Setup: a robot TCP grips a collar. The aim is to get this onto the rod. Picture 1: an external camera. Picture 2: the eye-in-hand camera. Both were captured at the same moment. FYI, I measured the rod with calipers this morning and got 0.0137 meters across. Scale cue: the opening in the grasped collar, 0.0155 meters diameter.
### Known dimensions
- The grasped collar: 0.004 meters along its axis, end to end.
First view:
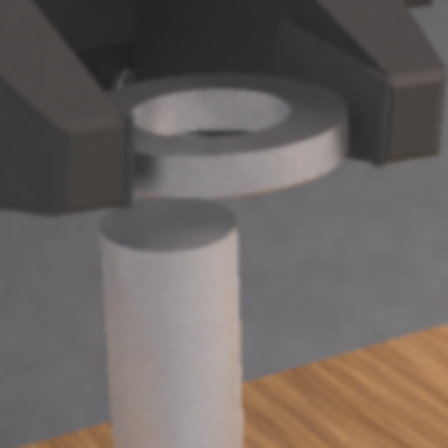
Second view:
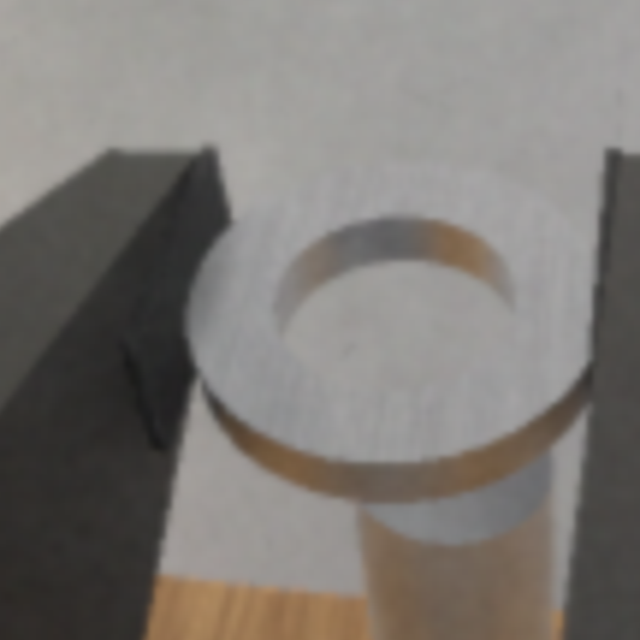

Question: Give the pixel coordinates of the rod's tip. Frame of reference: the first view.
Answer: [168, 223]

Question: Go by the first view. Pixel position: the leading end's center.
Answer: [212, 153]

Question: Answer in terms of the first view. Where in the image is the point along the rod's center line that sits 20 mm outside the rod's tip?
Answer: [159, 33]

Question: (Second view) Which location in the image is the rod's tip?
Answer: [452, 465]

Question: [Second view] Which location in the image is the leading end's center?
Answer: [400, 343]

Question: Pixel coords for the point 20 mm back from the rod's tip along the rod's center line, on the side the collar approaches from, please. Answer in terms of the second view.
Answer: [440, 237]

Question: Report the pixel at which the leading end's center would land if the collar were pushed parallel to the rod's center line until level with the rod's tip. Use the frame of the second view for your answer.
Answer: [406, 426]

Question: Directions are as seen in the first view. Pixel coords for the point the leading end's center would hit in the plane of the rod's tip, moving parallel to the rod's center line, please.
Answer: [214, 227]

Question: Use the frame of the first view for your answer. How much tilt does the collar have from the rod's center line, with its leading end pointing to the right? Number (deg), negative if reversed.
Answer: 1

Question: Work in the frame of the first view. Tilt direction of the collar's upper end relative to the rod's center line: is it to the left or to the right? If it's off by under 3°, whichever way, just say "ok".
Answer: ok

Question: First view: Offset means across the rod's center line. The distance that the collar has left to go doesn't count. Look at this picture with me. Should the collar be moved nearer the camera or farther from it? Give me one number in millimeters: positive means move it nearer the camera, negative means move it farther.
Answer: -1.3 mm

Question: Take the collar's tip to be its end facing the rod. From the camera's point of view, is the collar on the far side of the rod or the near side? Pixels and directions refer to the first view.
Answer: The near side

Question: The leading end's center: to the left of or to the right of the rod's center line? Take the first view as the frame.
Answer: right

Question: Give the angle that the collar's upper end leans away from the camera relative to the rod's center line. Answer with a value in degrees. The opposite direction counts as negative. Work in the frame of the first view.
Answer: 4

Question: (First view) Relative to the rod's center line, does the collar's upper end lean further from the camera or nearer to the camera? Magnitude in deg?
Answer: further, 4°

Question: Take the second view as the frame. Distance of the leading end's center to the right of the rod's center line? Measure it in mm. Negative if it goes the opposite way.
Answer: -2.9
